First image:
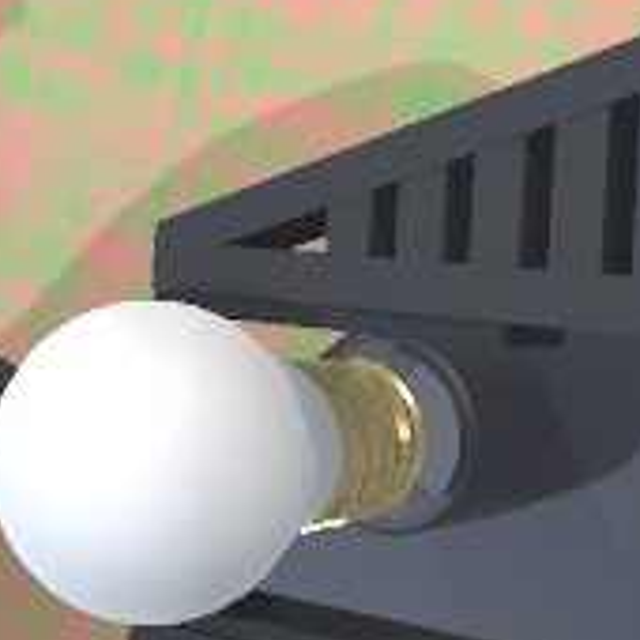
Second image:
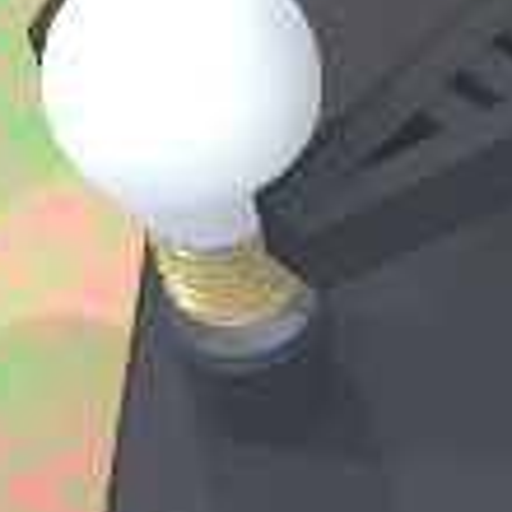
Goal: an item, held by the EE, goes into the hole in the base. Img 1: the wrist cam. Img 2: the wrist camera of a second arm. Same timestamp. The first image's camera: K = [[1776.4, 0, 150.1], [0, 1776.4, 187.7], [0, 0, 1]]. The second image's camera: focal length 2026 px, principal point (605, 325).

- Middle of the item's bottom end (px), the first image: (358, 437)
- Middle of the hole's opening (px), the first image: (385, 434)
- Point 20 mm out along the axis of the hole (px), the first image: (229, 451)
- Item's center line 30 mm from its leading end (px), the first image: (96, 466)
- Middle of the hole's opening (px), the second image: (242, 294)
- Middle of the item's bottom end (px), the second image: (235, 270)
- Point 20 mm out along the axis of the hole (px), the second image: (203, 152)
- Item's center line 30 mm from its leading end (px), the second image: (170, 35)
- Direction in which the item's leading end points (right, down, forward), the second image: [0.00, 0.53, 0.85]
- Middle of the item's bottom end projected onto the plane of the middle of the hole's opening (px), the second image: (242, 294)
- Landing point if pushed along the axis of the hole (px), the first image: (385, 434)
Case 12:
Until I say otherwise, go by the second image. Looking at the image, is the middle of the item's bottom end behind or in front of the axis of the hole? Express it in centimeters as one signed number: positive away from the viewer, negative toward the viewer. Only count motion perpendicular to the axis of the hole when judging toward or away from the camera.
0.00
